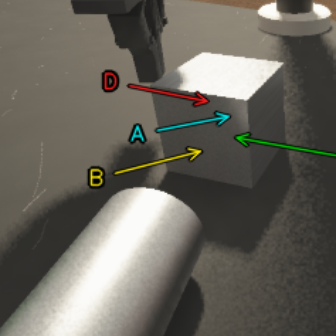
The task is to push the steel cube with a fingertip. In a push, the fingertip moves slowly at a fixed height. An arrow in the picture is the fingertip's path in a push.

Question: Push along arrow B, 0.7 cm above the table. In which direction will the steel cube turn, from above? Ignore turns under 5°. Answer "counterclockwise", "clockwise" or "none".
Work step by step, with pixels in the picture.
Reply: The push goes from (114, 173) to (200, 151).
In the picture, it goes mostly right.
The center of mass is at (226, 116). Projected to the push's height, it's at (228, 144).
The push's line passes through the center of mass.
Pushing right, through the center of mass, slides it with almost no turn.
Answer: none
